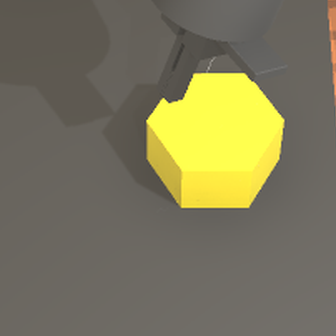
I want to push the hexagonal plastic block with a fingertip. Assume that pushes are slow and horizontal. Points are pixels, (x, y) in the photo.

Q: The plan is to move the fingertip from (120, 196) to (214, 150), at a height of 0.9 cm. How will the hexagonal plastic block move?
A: It slides along with almost no turn.
